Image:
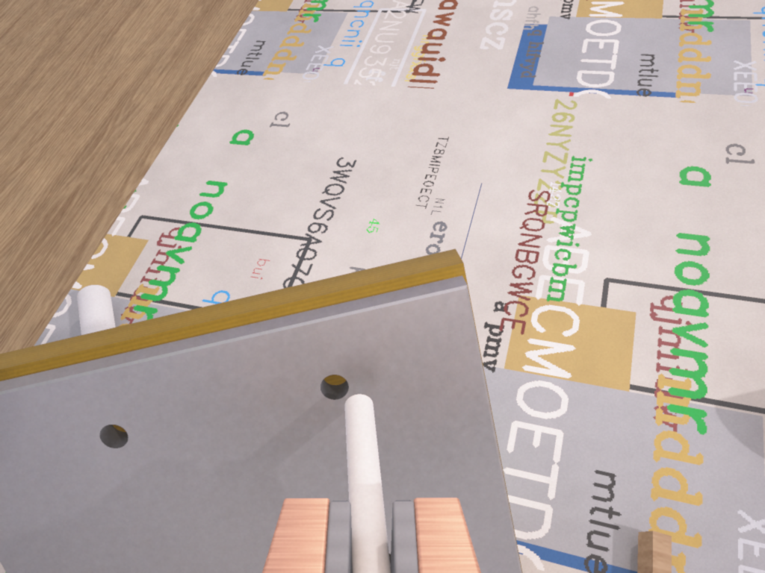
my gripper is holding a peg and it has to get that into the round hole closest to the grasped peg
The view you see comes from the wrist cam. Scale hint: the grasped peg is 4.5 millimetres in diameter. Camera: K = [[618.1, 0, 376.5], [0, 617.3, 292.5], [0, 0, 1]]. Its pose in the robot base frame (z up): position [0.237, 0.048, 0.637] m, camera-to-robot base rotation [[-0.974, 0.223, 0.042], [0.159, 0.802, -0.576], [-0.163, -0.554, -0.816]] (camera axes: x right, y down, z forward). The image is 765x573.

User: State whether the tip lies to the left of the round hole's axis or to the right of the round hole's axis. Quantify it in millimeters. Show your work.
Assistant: Tip at [358, 405], round hole at [334, 387]
Gap along the axis ≈ 4.8 mm
Pushed straight in, it lands at [358, 390]
Its miss has a component of 24.1 px right
Scale that way ≈ 6.04 px/mm
Offset = 24.1 / 6.04 = 4.0 mm
Final answer: Right, 4.0 mm

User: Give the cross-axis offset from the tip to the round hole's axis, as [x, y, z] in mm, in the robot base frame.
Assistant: [3.7, -0.9, 1.3]

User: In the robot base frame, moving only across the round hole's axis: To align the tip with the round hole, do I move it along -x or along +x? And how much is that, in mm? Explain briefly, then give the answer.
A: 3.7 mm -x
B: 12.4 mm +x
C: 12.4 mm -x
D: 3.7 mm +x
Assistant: Move right ≈ -4.0 mm, along [-0.97, 0.15, -0.21]
Move to the far side ≈ -0.6 mm, along [0.26, 0.55, -0.79]
x: -4.0 × -0.97 + -0.6 × 0.26 = 3.7 mm
Final answer: D

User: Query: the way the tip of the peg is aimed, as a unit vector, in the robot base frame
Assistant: [0.00, -0.91, -0.42]

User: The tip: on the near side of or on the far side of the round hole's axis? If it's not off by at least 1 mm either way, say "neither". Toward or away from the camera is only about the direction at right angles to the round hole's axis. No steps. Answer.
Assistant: neither

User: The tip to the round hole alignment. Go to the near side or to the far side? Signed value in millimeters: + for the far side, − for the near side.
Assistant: -0.6

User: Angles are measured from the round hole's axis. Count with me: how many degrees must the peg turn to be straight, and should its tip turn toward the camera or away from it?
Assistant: 10 degrees, away from the camera.

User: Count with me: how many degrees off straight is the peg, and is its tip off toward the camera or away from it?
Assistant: 10 degrees, toward the camera.

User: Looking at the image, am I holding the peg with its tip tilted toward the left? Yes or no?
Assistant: Yes

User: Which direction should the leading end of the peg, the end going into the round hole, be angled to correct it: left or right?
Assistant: right

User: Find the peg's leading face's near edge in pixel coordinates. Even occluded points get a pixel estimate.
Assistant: [359, 394]

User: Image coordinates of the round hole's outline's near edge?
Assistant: [334, 374]

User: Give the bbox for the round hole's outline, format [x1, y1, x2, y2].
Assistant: [320, 374, 348, 399]

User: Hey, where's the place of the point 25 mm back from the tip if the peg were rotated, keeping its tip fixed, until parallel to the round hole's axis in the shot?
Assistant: [360, 511]

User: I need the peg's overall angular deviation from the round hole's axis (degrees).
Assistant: 10°
